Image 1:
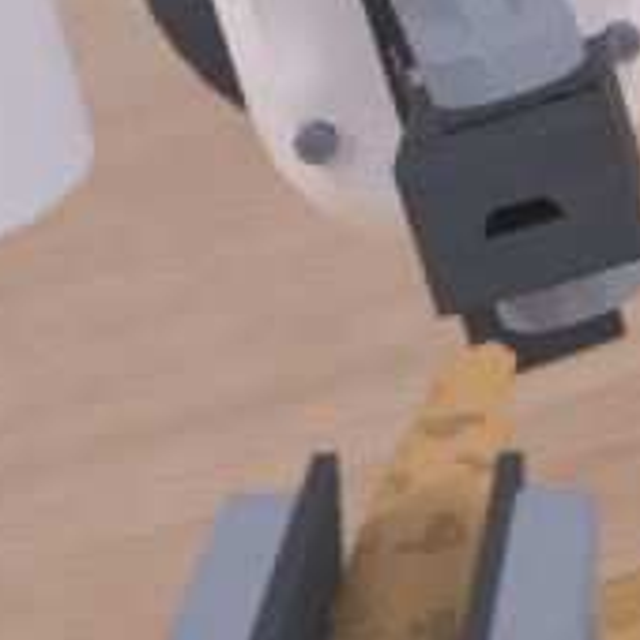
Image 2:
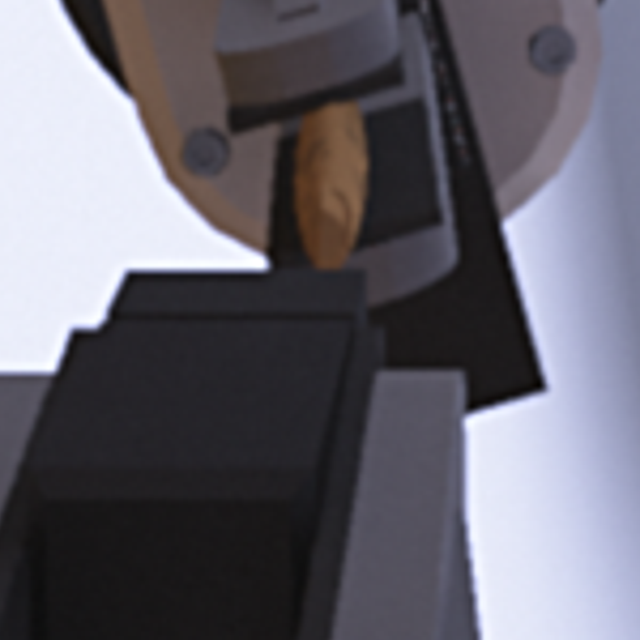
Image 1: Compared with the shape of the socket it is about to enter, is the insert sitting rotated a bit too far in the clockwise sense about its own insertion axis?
No

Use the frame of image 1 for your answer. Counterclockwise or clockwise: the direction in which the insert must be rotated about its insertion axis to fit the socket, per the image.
clockwise

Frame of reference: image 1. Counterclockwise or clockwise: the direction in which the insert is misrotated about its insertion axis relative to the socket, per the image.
counterclockwise

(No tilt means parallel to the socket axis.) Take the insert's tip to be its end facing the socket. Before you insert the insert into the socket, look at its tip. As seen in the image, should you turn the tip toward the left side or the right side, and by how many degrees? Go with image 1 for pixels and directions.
The left side, 3 degrees

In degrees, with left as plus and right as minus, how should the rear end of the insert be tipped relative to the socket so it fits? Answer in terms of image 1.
-3°

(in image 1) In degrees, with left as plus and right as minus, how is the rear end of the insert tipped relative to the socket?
+3°

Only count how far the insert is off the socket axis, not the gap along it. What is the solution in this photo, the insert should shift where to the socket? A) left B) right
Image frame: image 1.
B

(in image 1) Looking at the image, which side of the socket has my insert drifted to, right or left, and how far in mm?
Left, 2 mm

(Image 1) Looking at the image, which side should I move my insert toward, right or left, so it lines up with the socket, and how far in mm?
Right, 2 mm

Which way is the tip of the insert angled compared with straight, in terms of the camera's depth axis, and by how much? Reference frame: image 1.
Toward the camera, 8°
